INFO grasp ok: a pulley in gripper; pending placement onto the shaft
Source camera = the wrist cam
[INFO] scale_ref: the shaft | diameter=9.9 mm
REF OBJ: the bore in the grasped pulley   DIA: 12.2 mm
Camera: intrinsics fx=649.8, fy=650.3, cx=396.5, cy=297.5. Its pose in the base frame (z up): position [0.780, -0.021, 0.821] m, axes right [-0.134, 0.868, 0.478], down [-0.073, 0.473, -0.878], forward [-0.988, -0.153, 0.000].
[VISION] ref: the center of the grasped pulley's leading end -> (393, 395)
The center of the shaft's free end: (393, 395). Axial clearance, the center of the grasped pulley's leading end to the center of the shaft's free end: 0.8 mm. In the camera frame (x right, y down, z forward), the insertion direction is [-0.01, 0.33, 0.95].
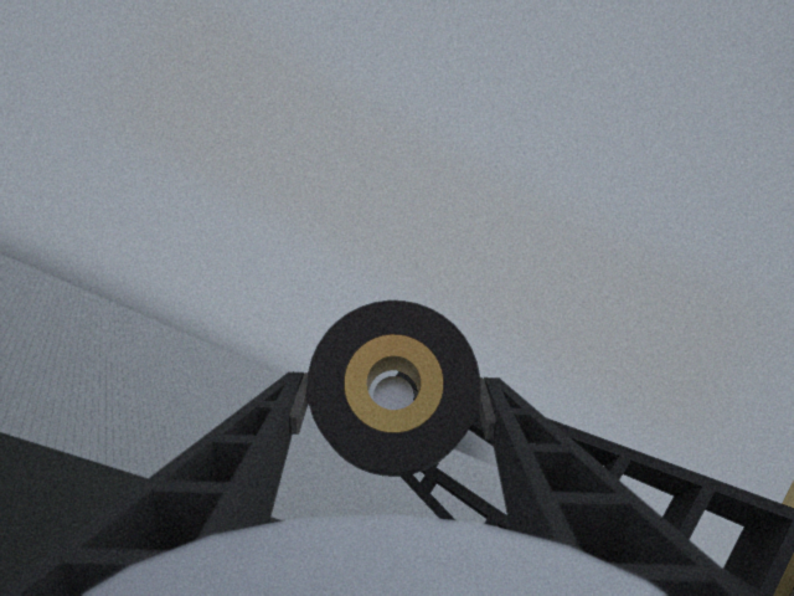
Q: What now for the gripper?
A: It's lined up and straight, so slide it straight on.
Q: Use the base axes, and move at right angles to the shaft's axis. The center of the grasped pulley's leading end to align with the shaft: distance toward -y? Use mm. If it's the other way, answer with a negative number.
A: 0.0
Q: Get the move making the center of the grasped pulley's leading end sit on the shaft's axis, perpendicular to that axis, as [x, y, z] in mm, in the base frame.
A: [0.0, 0.0, 0.0]
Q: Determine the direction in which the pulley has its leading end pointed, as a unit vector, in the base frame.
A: [-0.96, 0.00, -0.29]
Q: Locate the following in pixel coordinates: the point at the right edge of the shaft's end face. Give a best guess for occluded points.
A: (413, 395)
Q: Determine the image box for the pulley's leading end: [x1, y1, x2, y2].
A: [314, 319, 472, 476]
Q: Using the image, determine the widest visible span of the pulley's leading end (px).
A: 158
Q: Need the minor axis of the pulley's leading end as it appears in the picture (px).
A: 156
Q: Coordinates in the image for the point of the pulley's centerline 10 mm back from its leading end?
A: (393, 387)
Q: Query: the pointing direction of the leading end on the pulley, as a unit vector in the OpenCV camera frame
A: [-0.01, 0.33, 0.95]
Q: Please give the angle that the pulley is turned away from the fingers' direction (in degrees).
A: 36
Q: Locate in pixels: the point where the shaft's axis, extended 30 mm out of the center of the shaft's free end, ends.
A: (394, 368)
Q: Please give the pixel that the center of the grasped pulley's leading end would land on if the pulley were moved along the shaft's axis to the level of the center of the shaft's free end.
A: (393, 395)
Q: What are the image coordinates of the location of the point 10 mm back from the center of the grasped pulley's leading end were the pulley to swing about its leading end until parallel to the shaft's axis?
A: (393, 387)
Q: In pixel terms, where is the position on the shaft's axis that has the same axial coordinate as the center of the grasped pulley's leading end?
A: (393, 395)
